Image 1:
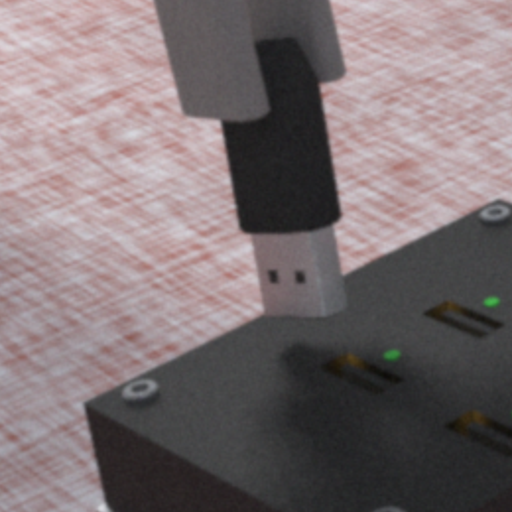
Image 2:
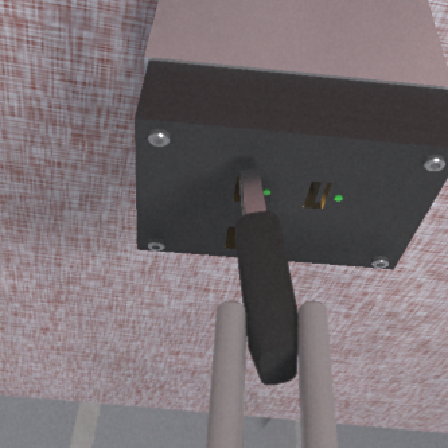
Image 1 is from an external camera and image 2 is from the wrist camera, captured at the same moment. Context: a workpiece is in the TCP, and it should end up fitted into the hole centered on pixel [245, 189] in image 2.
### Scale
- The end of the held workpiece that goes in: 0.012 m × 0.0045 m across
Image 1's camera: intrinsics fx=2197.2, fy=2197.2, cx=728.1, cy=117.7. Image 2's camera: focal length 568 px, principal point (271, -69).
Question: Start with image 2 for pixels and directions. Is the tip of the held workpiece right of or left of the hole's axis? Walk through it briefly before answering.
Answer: Tip at (249, 187), hole at (245, 189)
Gap along the axis ≈ 5.5 mm
Pushed straight in, it lands at (251, 165)
Its miss has a component of 4.5 px right
Scale that way ≈ 4.17 px/mm
Offset = 4.5 / 4.17 = 1.1 mm
Answer: Right
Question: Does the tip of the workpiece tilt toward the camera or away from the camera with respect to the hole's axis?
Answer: Away
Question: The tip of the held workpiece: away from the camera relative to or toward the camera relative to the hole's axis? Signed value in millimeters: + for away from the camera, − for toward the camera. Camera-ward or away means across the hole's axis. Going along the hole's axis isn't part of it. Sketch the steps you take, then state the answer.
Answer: Image 2: tip at (249, 187), hole at (245, 189)
Image 1: tip at (306, 313), hole at (361, 373)
Let g be the gap along the axis, d the offset away from image 2's camera, and s the offset to the right in image 2
s ≈ 1.1 mm
In image 2 it looks -0.4 mm out along the axis: 0.88 g + 0.48 d = -0.4
In image 1 it looks 9.1 mm out along the axis: 0.88 g - 0.37 d + 0.3 s = 9.1
Solving: g = 5.4 mm, d = -10.8 mm
Answer: -10.8
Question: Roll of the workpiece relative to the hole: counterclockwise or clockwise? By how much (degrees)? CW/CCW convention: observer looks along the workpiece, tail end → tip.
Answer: Counterclockwise, 8°
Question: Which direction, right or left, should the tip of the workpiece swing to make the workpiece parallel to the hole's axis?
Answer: Right
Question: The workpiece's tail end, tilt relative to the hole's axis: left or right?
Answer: Right
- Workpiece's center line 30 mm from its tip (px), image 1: (268, 94)
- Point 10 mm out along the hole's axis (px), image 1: (350, 306)
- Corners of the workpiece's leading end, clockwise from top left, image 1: (263, 317), (288, 308), (349, 310), (324, 319)
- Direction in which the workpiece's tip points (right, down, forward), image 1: [0.14, 0.98, 0.13]
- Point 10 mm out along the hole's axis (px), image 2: (242, 230)
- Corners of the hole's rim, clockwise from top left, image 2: (237, 174), (258, 176), (252, 203), (232, 201)
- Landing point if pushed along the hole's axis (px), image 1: (312, 349)
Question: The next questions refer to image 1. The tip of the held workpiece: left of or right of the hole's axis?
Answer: Left
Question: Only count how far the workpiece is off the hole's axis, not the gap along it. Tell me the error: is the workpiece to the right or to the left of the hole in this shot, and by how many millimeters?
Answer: To the left, 5.8 millimeters
